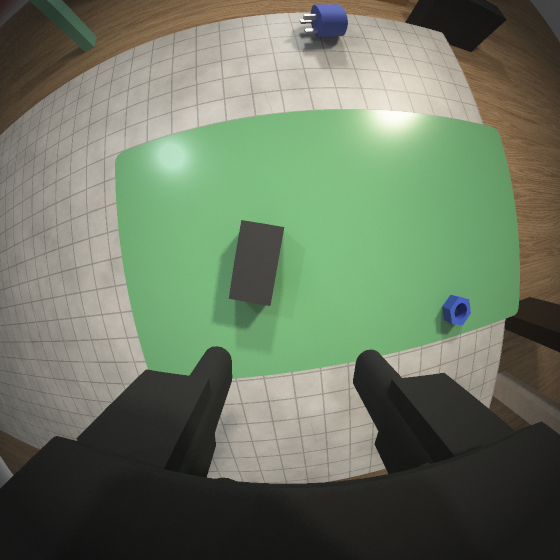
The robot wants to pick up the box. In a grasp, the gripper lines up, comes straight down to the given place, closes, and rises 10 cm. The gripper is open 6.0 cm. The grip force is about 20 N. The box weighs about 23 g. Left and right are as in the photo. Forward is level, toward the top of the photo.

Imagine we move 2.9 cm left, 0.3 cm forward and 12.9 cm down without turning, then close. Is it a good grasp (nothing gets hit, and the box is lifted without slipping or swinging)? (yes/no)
no
